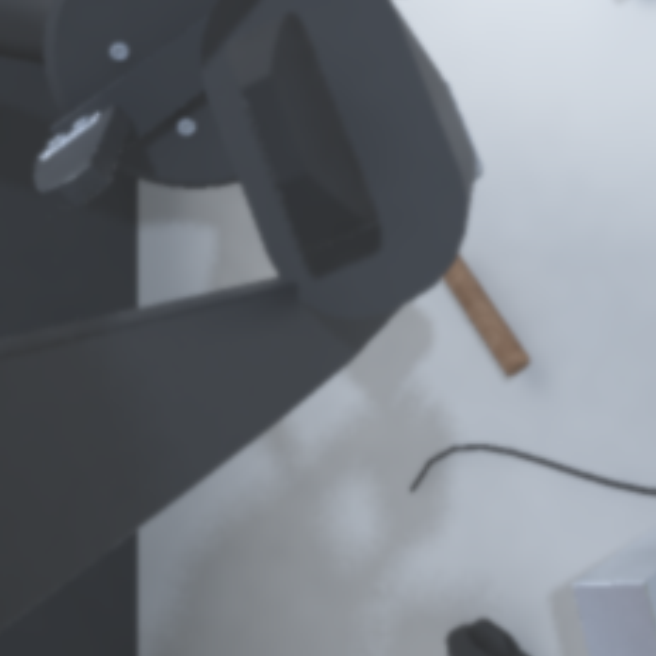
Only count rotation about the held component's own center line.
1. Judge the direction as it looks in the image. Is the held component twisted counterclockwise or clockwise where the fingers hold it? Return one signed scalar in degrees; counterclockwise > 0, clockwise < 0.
23

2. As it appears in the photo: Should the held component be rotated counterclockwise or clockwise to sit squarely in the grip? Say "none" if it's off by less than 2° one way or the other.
Clockwise

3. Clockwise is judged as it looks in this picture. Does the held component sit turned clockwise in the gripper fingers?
No
